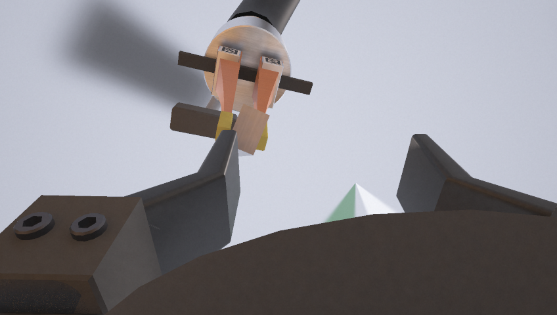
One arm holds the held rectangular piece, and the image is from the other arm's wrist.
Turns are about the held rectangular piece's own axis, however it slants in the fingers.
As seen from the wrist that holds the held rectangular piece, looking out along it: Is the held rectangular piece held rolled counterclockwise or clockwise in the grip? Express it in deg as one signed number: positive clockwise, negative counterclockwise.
-12
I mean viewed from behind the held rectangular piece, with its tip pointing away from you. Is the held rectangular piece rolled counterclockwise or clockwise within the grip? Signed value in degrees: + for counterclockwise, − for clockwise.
12
